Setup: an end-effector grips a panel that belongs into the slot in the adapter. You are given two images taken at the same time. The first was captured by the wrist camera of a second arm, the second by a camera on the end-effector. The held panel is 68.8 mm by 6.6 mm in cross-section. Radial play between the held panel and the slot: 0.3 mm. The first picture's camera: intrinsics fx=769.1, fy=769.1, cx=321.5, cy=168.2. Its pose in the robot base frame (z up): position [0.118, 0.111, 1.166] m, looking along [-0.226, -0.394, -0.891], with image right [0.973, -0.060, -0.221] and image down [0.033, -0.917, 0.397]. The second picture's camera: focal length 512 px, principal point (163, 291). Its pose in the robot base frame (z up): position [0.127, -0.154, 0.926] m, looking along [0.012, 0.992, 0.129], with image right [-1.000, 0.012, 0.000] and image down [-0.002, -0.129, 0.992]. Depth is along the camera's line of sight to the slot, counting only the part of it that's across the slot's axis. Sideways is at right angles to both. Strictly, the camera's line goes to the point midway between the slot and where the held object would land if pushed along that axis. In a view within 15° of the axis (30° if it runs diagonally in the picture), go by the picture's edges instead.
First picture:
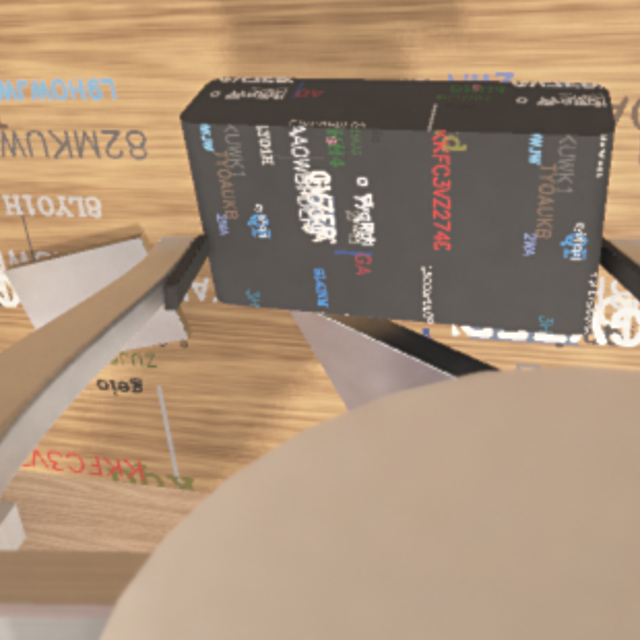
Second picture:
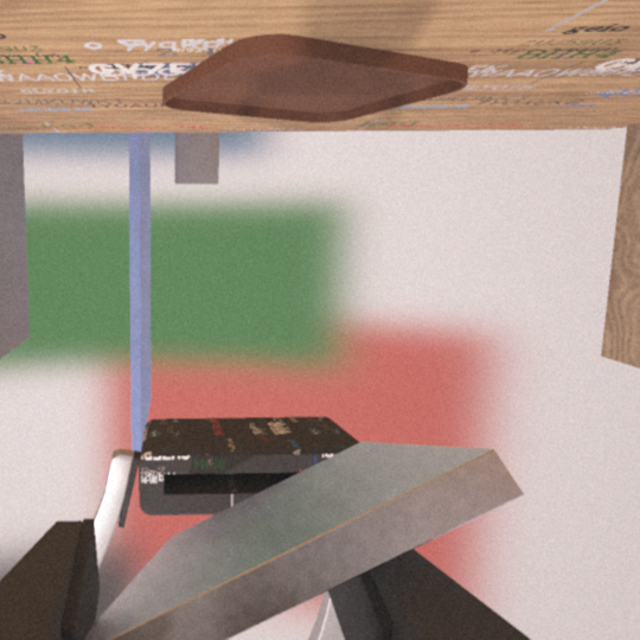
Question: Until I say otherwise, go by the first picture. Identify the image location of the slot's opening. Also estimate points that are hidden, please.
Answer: (391, 289)

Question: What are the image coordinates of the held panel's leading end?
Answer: (393, 335)

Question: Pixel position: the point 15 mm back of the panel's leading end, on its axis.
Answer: (408, 367)

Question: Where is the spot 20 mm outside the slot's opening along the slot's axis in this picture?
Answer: (394, 353)

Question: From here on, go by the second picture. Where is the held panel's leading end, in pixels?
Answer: (270, 499)

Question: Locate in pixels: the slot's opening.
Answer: (262, 483)

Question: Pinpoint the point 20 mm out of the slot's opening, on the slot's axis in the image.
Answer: (274, 507)

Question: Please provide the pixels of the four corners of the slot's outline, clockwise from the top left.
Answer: (163, 474), (362, 471), (362, 492), (163, 494)

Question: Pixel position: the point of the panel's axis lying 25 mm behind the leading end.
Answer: (272, 510)

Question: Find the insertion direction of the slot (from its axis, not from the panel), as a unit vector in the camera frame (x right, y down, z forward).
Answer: [0.01, 0.00, 1.00]

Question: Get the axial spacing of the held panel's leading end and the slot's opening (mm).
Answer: 14.1 mm

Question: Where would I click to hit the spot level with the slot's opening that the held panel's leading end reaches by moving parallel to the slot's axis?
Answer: (262, 482)

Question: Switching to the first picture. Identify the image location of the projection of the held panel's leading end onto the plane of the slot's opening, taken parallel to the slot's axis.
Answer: (391, 289)

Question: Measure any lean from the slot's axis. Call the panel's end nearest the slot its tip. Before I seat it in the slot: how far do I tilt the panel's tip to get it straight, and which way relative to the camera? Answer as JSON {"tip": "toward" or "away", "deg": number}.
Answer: {"tip": "away", "deg": 14}

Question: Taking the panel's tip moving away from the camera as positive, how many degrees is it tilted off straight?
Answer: -14°

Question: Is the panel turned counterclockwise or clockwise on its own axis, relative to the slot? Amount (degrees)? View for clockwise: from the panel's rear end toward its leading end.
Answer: counterclockwise, 26 degrees

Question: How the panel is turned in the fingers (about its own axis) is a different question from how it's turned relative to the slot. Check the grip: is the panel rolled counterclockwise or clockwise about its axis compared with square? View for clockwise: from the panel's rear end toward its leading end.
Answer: counterclockwise

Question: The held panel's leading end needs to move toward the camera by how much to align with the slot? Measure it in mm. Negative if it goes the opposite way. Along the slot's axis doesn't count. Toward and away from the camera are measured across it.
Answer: +0.1

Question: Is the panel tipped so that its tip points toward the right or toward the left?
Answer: Its tip points toward the left.

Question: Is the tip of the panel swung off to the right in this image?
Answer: No.

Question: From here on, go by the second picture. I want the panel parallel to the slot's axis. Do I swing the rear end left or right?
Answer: right

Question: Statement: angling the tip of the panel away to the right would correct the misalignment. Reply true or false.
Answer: false
